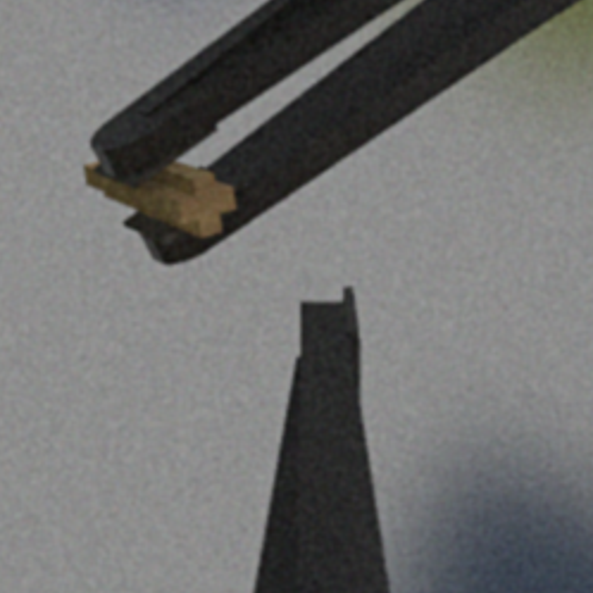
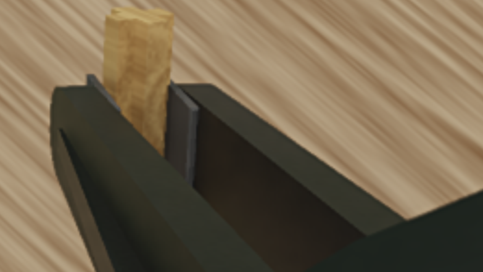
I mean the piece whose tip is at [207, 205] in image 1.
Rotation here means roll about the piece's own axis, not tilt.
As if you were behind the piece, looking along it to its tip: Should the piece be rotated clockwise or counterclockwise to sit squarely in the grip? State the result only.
Clockwise
